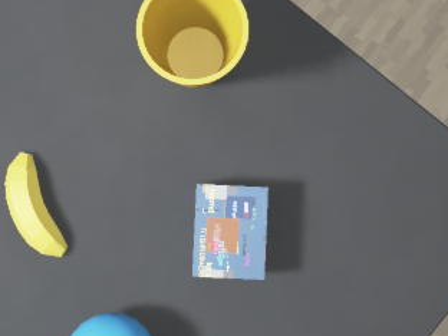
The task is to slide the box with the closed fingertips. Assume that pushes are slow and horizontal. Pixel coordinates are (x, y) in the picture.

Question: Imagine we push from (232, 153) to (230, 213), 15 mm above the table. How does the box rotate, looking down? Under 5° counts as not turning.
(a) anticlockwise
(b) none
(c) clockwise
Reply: b
